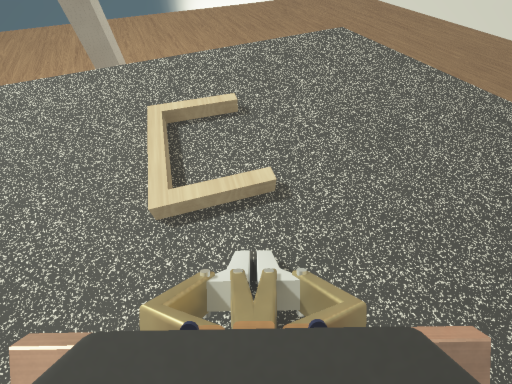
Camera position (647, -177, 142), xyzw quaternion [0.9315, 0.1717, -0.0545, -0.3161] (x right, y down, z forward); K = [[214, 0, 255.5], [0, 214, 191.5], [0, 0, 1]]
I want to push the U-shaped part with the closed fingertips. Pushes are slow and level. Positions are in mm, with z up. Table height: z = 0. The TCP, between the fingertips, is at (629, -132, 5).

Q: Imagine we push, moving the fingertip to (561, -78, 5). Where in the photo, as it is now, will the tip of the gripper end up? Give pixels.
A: (201, 174)

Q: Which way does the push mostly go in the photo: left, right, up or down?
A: up

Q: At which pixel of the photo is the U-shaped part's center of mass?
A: (187, 146)

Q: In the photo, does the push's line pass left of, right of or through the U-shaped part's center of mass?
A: Through it

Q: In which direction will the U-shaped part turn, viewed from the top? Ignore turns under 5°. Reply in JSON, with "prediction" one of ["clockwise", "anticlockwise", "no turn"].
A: {"prediction": "no turn"}

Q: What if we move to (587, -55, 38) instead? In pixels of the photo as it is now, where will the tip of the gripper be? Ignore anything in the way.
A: (238, 134)

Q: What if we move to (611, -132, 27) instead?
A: (224, 236)

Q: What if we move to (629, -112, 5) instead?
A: (263, 234)
